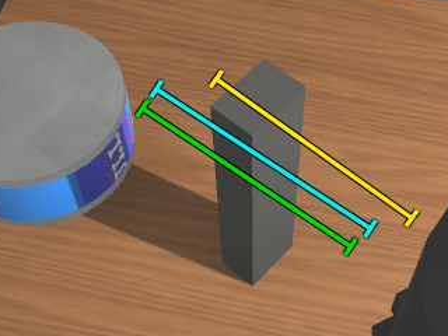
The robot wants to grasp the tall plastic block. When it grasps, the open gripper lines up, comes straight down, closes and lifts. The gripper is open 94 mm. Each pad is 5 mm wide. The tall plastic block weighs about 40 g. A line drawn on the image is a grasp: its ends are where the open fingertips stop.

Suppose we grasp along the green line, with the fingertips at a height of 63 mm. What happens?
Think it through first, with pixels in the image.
Open fingertips: (142, 108) and (350, 246)
Way in: clear.
The fingers overlap it by 39 mm from their tips.
Width at the pads: 18 mm
Once gripped, the pads press on it head-on.
Weight: about 40 g
Center of mass: (257, 187), 5 mm horizontally from the middle of where it's gripped
The pads can hold that.
Answer: It's held firmly, and lifts cleanly.
